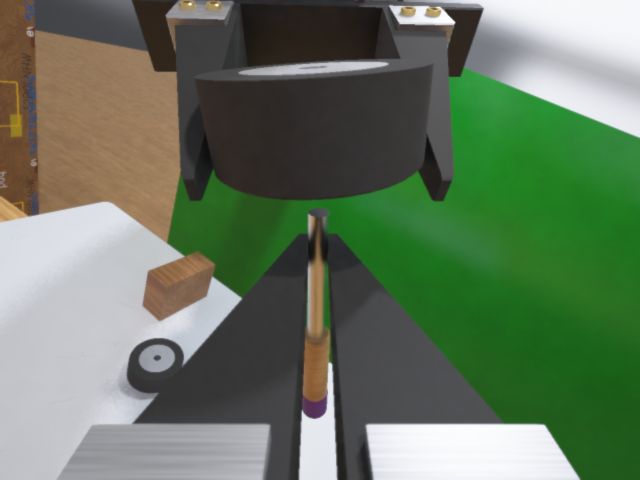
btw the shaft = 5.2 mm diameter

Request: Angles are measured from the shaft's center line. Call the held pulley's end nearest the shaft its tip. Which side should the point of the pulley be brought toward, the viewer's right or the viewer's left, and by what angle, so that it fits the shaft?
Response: The viewer's left, 4.2°
